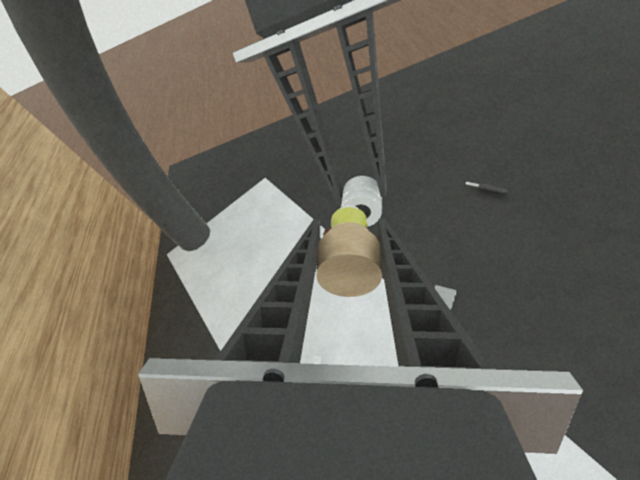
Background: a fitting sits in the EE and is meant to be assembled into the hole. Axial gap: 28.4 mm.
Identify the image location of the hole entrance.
(361, 212)
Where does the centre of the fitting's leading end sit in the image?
(348, 212)
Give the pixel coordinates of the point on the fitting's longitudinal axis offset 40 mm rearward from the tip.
(348, 266)
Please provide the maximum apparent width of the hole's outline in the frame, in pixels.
20 px
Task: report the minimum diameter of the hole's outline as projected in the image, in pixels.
15 px
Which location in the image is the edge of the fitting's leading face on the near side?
(349, 204)
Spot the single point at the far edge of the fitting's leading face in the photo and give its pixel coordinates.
(348, 220)
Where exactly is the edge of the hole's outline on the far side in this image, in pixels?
(360, 219)
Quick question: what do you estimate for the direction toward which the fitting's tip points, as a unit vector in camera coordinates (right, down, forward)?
[0.06, -0.68, 0.73]
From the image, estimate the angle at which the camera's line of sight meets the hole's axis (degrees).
39 deg
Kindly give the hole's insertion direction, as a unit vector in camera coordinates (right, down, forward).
[0.13, -0.68, 0.72]
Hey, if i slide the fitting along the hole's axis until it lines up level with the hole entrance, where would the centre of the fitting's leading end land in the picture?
(352, 183)
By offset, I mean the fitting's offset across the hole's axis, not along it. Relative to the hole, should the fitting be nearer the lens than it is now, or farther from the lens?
Farther
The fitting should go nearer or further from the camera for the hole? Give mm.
Further, 21.8 mm.
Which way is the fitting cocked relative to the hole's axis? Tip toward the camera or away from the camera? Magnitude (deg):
0 deg
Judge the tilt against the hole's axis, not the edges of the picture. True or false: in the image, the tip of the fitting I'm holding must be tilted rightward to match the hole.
True
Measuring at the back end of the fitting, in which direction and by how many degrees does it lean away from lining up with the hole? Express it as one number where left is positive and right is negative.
-4°
